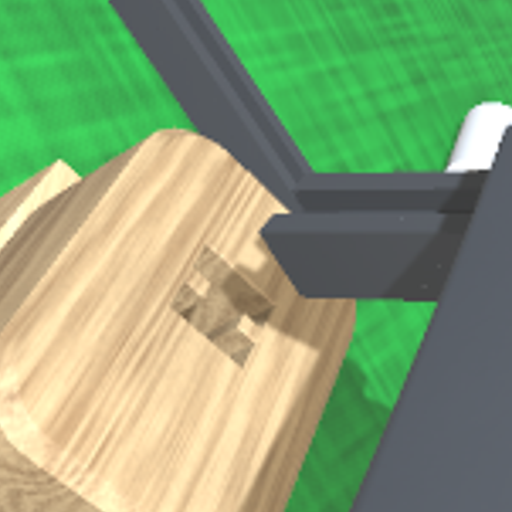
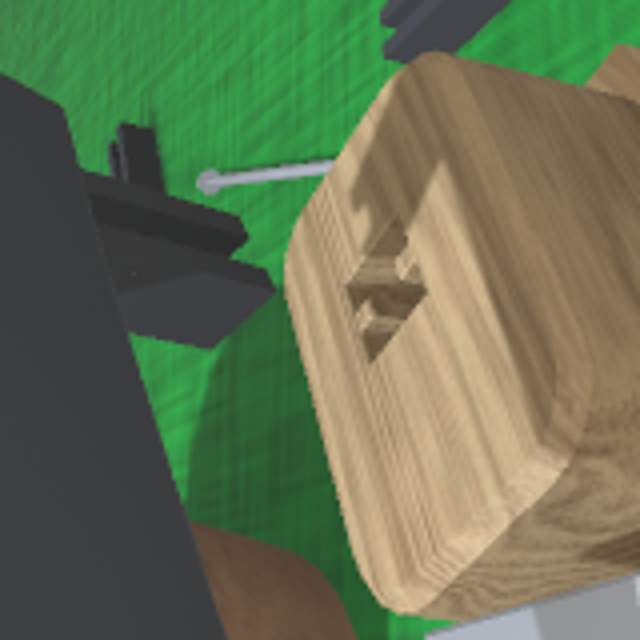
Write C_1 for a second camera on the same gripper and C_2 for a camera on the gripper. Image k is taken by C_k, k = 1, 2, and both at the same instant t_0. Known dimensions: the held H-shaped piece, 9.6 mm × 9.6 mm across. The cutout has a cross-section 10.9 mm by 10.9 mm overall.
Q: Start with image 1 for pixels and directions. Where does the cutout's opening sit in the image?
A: (226, 305)
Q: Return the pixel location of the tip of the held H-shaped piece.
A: (300, 235)
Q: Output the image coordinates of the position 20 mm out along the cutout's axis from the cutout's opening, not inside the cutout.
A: (354, 237)
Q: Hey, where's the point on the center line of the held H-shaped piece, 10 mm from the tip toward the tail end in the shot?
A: (375, 236)
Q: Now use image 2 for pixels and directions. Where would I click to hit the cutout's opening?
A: (382, 288)
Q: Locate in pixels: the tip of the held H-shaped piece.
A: (227, 283)
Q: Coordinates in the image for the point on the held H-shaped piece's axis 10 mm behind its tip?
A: (155, 265)
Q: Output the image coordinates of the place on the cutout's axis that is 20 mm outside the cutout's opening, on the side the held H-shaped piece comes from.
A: (195, 250)
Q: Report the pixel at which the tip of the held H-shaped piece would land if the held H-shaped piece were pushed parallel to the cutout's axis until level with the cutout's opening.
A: (366, 311)
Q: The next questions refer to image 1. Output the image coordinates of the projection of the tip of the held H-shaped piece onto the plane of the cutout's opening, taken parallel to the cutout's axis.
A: (204, 287)
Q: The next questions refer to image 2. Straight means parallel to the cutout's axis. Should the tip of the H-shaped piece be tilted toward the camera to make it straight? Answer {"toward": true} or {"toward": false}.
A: {"toward": true}
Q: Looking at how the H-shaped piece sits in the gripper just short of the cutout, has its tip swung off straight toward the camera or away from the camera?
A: Its tip has swung 23° away from the camera.
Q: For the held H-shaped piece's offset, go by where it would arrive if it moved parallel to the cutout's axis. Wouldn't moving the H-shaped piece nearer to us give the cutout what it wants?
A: Yes
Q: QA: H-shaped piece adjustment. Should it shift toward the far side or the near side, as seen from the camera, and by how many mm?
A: Near side, 2 mm
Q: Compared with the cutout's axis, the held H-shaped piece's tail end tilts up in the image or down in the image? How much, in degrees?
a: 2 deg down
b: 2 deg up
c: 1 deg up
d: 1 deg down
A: b
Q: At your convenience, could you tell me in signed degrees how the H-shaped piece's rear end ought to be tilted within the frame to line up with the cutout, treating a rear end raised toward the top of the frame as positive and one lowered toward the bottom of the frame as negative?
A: -2°
